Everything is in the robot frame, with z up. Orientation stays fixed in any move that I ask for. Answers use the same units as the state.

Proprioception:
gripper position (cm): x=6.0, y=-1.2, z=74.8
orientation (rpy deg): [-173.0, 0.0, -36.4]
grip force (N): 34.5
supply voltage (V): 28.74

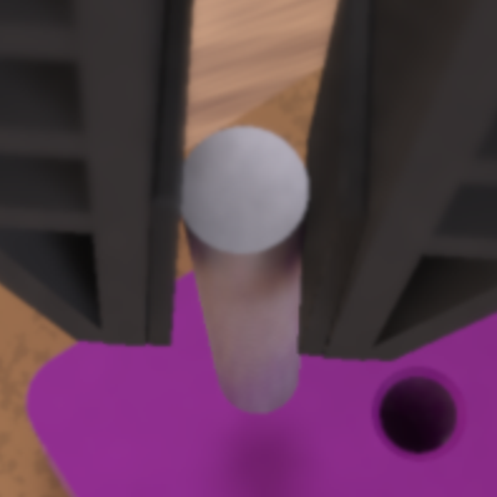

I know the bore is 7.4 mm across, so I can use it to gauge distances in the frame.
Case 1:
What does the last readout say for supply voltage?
28.74 V
